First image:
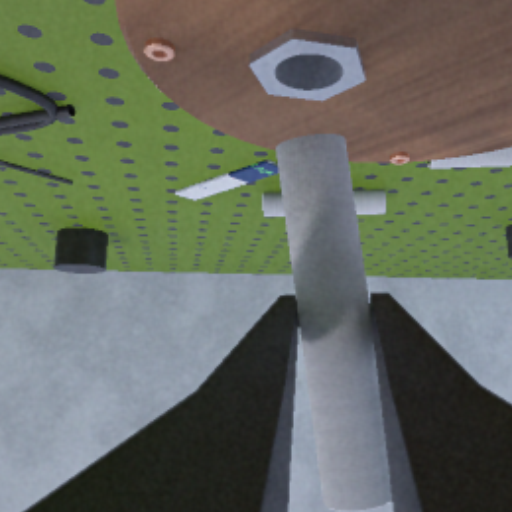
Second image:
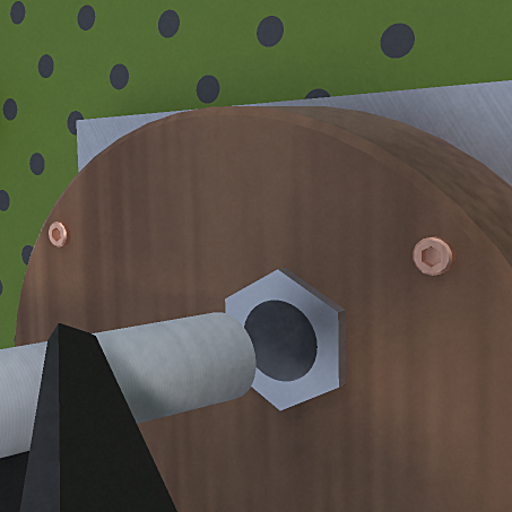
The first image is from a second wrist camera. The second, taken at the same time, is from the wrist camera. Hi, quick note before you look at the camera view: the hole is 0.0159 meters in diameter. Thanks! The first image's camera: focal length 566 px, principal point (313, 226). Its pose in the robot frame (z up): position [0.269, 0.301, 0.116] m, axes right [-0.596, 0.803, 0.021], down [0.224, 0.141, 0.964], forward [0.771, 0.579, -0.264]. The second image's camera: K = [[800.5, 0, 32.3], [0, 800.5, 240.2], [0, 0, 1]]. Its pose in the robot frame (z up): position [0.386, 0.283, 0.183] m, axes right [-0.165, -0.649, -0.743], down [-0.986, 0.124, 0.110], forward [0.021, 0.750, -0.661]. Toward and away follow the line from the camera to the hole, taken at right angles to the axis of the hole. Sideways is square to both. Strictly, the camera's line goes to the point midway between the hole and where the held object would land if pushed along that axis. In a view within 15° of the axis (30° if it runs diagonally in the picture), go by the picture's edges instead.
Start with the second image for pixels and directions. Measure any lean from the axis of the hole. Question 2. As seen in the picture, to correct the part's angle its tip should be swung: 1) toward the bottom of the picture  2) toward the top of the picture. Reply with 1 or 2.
2
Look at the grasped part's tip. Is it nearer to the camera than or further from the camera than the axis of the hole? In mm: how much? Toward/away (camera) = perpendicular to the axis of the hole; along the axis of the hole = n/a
0 mm
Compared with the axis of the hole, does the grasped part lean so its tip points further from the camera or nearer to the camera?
Nearer
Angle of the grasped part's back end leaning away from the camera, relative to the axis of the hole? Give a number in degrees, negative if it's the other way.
9
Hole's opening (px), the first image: (309, 73)
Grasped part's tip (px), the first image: (310, 144)
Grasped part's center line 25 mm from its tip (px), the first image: (326, 255)
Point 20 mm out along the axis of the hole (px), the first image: (310, 154)
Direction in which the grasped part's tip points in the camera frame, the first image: [-0.14, -0.98, 0.12]
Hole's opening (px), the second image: (278, 340)
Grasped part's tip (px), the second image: (223, 355)
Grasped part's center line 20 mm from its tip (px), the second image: (134, 374)
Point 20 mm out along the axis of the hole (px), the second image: (217, 362)
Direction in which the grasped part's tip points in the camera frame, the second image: [0.86, -0.08, 0.51]
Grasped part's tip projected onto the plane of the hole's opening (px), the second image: (275, 337)
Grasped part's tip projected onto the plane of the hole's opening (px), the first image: (309, 75)
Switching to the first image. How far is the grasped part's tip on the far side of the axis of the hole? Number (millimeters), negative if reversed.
1
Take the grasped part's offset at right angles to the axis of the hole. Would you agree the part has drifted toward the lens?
No
